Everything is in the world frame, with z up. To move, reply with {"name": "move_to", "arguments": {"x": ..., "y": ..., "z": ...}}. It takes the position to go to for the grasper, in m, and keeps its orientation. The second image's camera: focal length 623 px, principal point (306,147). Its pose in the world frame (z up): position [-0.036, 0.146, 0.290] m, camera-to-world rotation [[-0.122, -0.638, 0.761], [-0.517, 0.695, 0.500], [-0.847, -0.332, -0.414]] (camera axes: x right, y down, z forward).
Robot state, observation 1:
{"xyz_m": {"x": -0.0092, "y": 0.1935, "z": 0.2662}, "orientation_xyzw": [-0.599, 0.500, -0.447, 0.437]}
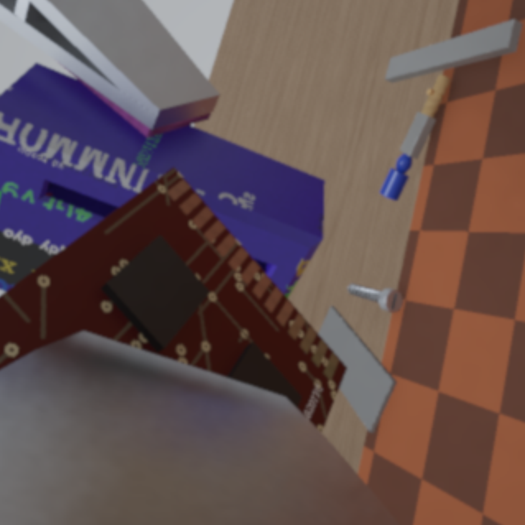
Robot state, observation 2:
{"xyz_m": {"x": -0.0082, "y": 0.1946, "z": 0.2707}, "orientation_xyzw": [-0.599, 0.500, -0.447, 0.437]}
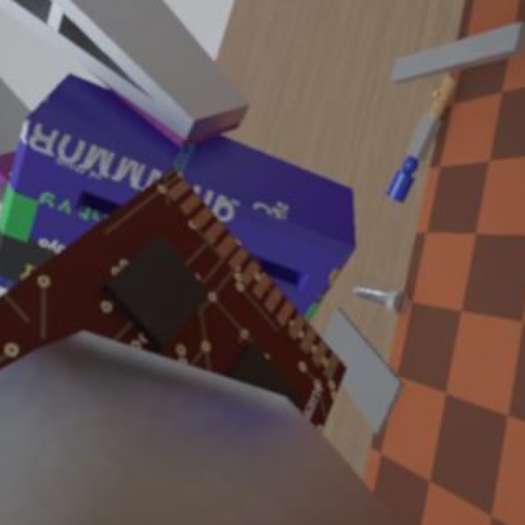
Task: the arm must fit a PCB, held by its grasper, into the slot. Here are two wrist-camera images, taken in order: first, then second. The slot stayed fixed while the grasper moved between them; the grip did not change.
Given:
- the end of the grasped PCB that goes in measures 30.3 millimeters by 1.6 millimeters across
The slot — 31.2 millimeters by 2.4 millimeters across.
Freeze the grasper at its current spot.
{"name": "move_to", "arguments": {"x": -0.0082, "y": 0.1946, "z": 0.2707}}
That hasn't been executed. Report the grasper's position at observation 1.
{"x": -0.0092, "y": 0.1935, "z": 0.2662}
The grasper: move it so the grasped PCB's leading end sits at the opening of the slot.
{"name": "move_to", "arguments": {"x": 0.0032, "y": 0.2048, "z": 0.2739}}
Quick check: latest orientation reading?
[-0.599, 0.500, -0.447, 0.437]
